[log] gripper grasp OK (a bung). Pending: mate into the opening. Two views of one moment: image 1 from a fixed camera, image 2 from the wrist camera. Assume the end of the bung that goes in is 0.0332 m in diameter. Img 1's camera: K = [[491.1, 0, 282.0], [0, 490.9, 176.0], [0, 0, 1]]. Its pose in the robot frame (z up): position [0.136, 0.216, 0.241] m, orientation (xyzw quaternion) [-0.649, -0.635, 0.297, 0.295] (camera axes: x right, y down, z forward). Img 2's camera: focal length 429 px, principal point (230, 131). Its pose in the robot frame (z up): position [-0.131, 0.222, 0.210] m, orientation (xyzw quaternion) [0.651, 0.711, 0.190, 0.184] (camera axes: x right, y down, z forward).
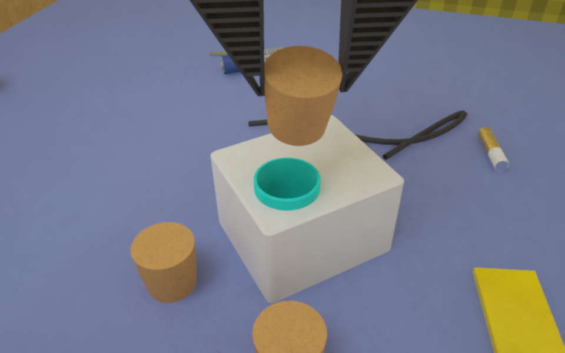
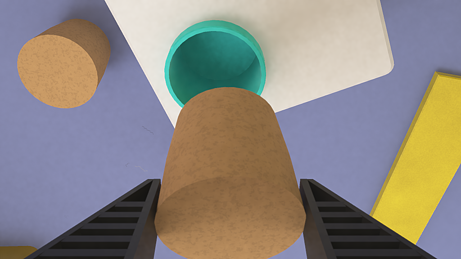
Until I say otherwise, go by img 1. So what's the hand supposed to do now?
Tilt the bung's rear end 4° left and 12° away from the camera, pivoting on its leading end. Move the bung 5.1 mm left. Then guide it straight in.
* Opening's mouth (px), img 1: (287, 177)
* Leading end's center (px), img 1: (296, 124)
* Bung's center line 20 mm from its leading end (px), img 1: (300, 94)
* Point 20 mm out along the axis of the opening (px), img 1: (286, 148)
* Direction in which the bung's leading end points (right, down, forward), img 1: [-0.06, 0.61, 0.79]
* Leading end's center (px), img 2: (226, 127)
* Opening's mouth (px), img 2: (215, 76)
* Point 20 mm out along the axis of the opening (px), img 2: (212, 101)
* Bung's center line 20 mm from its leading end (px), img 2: (228, 179)
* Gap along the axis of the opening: 35.4 mm
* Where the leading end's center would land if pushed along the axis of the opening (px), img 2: (229, 78)
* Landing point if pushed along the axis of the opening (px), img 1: (296, 177)
